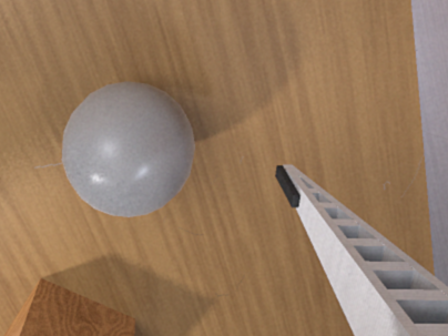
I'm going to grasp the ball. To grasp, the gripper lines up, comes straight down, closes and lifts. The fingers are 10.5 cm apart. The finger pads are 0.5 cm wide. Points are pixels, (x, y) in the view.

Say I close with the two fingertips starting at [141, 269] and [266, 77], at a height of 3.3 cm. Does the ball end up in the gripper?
No
